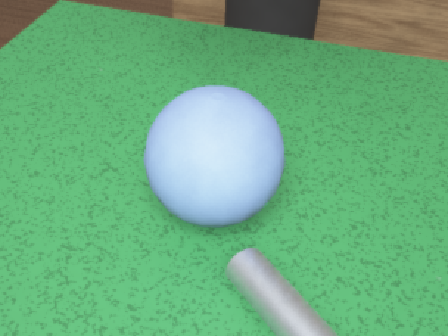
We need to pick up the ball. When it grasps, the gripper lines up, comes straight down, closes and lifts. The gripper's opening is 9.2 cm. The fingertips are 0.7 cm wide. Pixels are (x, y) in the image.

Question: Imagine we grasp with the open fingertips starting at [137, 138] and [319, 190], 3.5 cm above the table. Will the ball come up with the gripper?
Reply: Yes.
